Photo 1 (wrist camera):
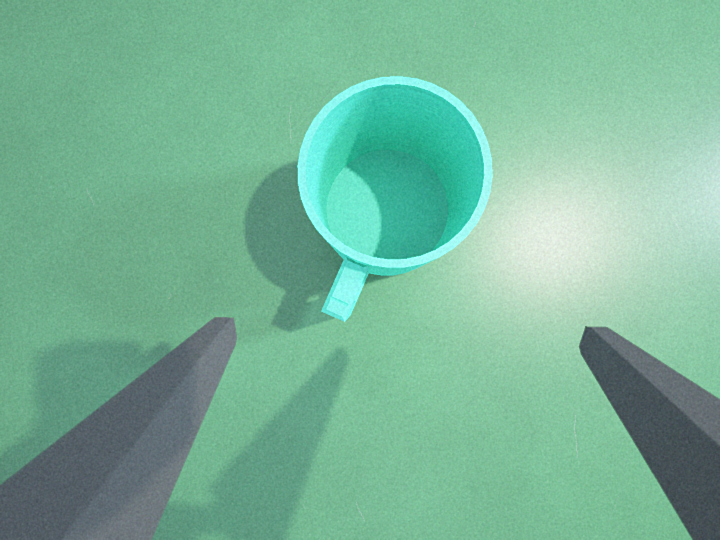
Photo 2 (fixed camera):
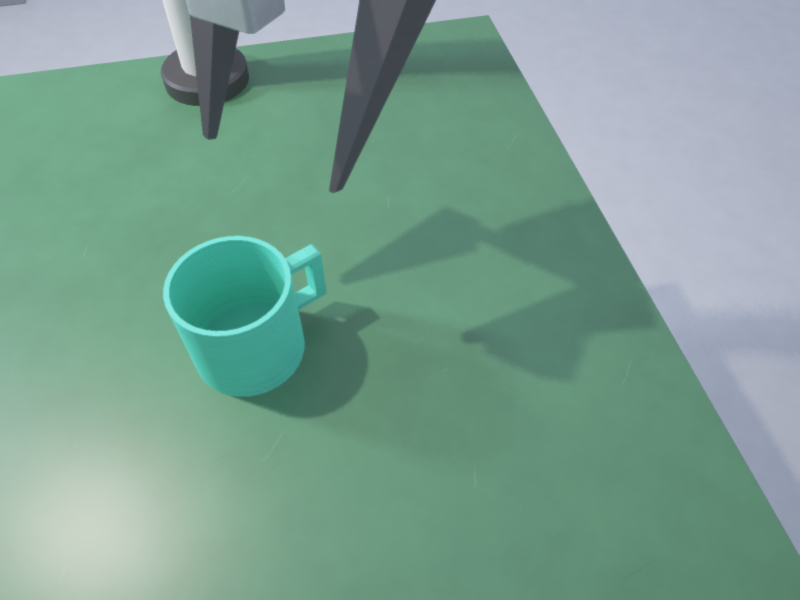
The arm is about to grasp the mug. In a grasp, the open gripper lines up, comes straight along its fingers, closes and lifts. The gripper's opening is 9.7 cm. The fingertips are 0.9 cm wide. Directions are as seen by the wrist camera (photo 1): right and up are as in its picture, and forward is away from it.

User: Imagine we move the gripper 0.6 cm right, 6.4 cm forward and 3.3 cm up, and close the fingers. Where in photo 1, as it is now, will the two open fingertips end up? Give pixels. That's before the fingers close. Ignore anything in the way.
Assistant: (294, 233) and (512, 237)

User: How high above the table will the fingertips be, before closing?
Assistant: 7.6 cm

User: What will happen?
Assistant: It slips out as the fingers close.

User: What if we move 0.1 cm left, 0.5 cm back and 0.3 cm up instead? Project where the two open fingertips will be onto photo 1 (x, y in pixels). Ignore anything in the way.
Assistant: (227, 318) and (589, 328)
